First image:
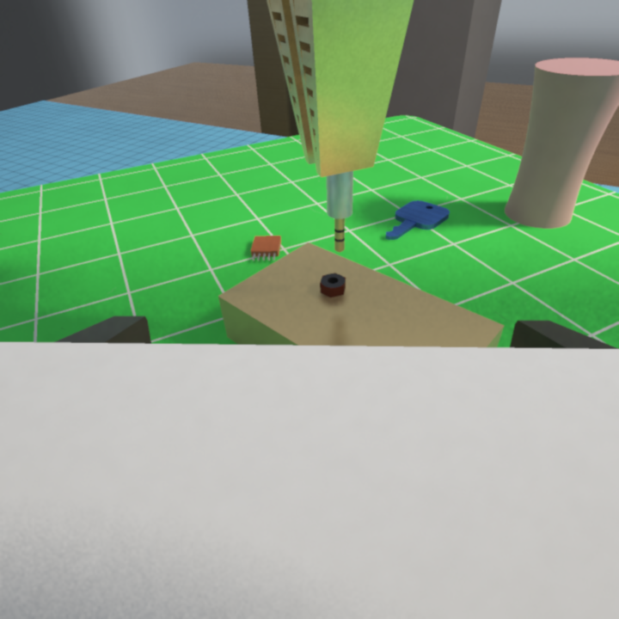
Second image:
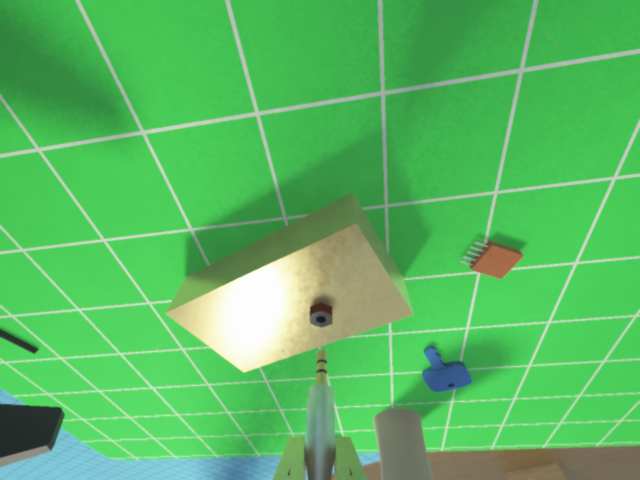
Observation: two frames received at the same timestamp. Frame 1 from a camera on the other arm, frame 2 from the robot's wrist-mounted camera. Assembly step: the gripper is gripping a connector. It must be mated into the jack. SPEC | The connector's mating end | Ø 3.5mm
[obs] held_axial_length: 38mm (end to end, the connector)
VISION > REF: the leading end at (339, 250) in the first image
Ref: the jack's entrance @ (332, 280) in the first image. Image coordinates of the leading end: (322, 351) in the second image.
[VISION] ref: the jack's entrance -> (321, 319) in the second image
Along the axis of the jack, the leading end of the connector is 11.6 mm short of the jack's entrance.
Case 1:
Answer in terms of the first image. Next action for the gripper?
Move the connector 2.3 mm left and 1.5 mm closer to the camera. Then guide it straight in.
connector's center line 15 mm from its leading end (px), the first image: (339, 210)
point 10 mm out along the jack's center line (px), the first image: (332, 256)
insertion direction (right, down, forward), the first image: [0.04, 0.77, 0.63]
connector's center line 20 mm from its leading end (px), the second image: (320, 411)
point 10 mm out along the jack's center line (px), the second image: (320, 342)
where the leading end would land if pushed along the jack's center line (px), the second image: (322, 324)
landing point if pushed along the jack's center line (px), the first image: (339, 278)
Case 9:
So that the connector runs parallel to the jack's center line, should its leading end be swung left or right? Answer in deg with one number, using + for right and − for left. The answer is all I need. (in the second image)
0
